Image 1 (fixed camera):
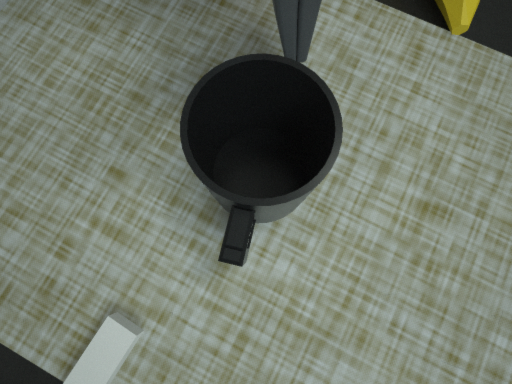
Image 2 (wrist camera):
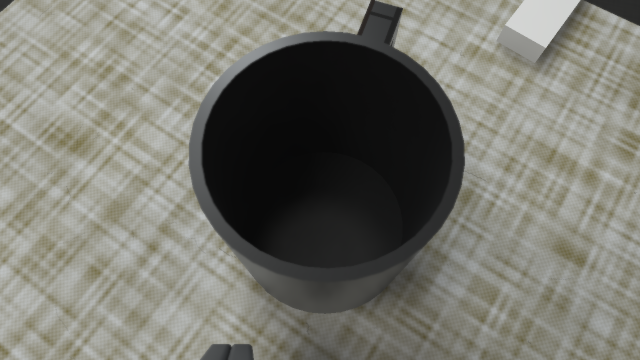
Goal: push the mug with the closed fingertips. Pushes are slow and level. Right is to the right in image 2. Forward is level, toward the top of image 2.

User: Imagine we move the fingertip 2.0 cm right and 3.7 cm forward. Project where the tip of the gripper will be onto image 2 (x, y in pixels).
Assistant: (298, 231)

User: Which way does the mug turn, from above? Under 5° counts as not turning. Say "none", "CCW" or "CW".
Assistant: none
